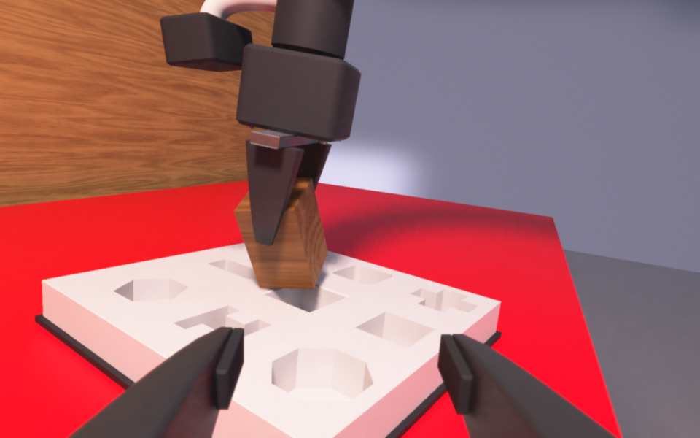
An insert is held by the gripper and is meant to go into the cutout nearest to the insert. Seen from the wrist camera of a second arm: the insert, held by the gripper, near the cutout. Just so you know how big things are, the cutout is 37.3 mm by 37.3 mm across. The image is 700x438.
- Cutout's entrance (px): (306, 294)
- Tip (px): (295, 270)
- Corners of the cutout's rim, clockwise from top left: (263, 293), (303, 280), (347, 296), (309, 311)
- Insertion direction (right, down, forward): [-0.10, 0.98, 0.19]
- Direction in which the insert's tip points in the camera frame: [0.14, 0.83, 0.54]
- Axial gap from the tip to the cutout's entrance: 1.1 cm
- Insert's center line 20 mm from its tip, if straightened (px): (297, 240)
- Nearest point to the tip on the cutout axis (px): (307, 278)
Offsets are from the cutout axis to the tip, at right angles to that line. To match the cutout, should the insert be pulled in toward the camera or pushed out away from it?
Pulled in
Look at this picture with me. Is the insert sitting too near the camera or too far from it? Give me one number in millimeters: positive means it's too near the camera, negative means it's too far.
-14 mm
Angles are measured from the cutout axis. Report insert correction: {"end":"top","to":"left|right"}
{"end":"top","to":"right"}
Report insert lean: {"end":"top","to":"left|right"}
{"end":"top","to":"left"}
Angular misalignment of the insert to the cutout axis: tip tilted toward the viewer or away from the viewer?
Away
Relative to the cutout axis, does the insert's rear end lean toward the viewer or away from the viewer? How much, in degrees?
22 deg toward
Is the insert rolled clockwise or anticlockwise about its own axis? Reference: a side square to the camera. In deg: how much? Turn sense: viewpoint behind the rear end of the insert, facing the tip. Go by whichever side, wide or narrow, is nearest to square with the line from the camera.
27 deg clockwise
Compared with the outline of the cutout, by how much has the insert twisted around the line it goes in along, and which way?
Anticlockwise, 23°.
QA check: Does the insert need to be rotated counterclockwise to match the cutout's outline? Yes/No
No
